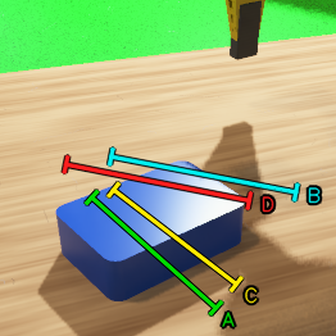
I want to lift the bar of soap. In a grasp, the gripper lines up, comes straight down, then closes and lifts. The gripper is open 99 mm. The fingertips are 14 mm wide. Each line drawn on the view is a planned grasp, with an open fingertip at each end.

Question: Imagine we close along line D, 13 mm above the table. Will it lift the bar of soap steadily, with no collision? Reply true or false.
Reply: false
